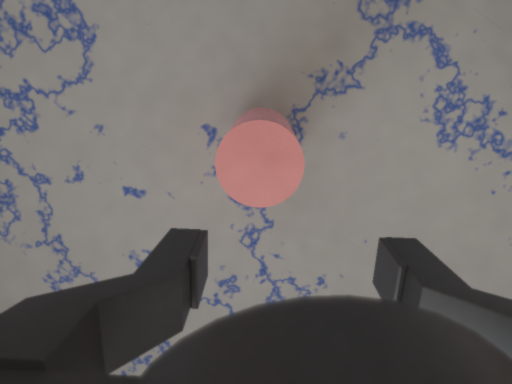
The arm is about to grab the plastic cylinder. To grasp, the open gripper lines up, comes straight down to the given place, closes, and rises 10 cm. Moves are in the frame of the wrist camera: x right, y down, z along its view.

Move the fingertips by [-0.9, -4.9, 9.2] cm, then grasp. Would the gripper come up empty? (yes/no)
no
